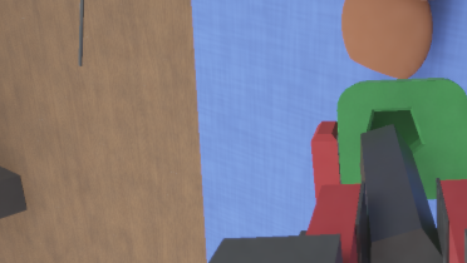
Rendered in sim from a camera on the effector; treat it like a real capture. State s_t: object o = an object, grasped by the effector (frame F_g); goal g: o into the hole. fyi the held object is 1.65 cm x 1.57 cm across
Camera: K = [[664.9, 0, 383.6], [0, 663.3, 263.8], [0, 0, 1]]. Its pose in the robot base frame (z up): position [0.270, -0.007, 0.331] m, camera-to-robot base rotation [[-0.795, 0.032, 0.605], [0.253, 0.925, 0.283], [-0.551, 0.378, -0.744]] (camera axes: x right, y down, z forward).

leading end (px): (383, 150)
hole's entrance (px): (393, 135)
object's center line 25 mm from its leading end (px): (388, 178)
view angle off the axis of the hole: 7°
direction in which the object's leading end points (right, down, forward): [-0.06, -0.45, 0.89]

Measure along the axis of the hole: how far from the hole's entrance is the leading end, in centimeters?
Can't tell exactly when looking along the axis: roughly 0.5 to 2.7 cm. A side view would settle it.
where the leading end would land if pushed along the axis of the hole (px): (384, 146)
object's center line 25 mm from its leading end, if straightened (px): (379, 163)

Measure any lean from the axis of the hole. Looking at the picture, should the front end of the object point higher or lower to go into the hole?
lower

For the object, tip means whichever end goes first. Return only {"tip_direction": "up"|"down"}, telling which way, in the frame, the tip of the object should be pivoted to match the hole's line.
{"tip_direction": "down"}

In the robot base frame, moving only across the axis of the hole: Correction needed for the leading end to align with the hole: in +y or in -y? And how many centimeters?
-y, 0.2 cm

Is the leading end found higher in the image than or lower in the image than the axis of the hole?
lower

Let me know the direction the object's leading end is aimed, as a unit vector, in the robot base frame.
[0.57, -0.18, -0.80]

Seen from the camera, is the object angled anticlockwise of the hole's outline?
Yes

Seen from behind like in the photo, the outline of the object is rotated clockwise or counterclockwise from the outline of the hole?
counterclockwise

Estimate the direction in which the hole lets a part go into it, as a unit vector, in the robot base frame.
[0.54, 0.00, -0.84]
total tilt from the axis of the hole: 11°
